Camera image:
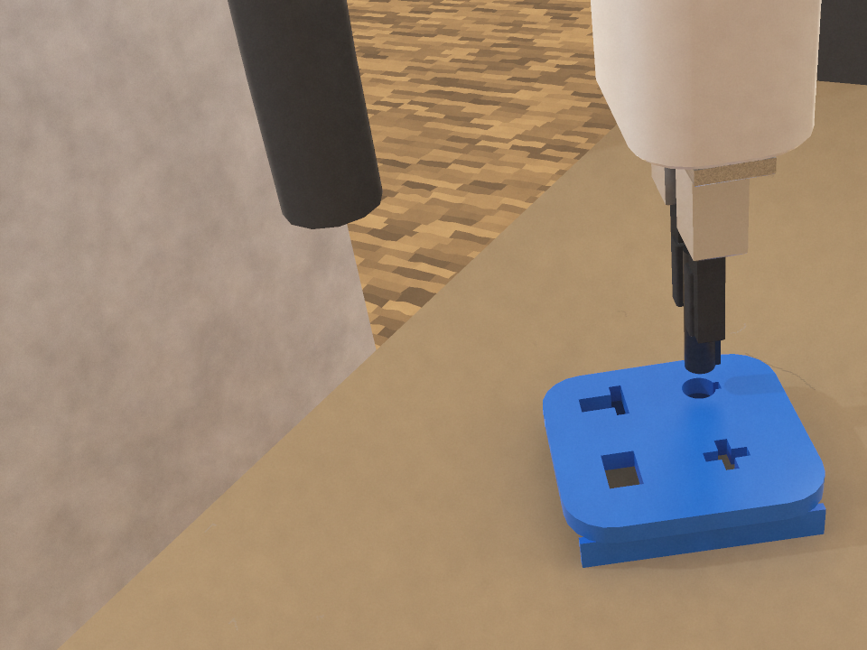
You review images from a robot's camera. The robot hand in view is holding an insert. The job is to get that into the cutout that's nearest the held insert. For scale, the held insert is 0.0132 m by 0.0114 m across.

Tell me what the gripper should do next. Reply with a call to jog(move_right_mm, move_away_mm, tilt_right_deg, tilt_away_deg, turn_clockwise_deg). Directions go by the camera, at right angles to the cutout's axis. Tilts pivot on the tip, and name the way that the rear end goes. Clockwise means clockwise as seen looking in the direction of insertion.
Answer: jog(-0.5, 0.3, 0, 0, 0)
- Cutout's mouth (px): (698, 388)
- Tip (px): (699, 364)
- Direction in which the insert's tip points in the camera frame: [0.15, 0.82, 0.56]
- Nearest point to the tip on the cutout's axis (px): (698, 364)
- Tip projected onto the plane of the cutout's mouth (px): (700, 388)
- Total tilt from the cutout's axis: 0°
